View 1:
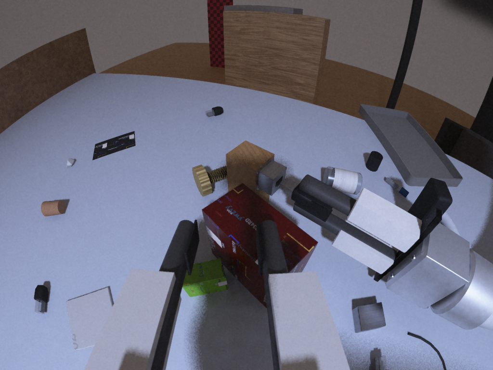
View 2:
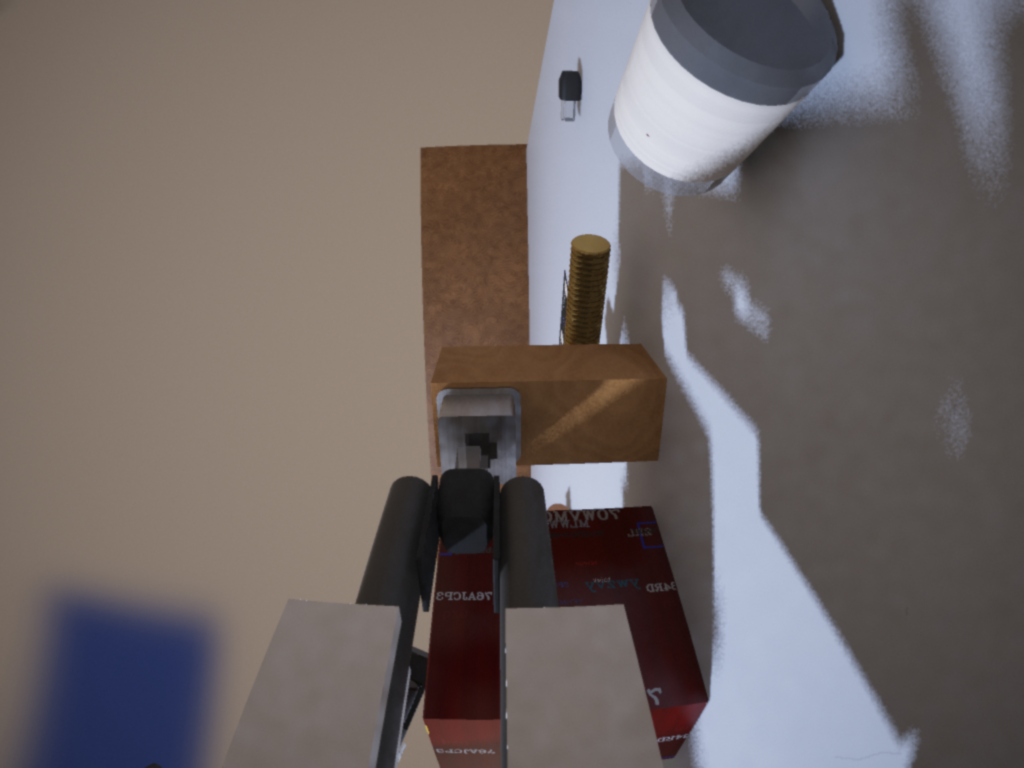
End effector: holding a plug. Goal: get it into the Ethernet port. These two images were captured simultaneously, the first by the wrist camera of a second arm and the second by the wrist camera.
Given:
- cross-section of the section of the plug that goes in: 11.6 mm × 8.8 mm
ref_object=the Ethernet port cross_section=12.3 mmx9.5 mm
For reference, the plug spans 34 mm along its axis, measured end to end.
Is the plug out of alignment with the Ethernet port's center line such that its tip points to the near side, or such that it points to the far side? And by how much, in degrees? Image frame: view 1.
Far side, 1°
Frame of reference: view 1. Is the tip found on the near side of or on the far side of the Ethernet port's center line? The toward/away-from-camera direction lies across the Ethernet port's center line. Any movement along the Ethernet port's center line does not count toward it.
Near side
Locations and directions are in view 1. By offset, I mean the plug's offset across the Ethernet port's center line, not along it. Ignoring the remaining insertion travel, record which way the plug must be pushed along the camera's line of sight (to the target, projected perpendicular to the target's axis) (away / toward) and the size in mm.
Away, 2.4 mm
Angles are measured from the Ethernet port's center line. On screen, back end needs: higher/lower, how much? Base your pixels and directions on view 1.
Higher, 2°
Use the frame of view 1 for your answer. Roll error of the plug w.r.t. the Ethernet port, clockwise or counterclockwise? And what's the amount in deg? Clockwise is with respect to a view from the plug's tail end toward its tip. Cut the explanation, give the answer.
Clockwise, 1°
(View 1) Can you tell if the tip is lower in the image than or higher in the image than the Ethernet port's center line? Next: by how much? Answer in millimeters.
Higher, 0.8 mm
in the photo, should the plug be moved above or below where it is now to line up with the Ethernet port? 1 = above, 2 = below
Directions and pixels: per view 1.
2
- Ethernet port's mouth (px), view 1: (279,181)
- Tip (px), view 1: (282,182)
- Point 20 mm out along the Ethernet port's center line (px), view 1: (296,191)
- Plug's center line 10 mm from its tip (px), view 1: (291,187)
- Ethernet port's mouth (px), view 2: (477,451)
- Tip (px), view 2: (469,462)
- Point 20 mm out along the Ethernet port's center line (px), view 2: (475,487)
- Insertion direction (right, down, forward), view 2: [-0.02, -0.38, 0.93]
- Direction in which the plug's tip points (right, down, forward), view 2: [-0.03, -0.41, 0.91]
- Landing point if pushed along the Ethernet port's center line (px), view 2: (470,454)
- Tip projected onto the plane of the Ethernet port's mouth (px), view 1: (278,180)
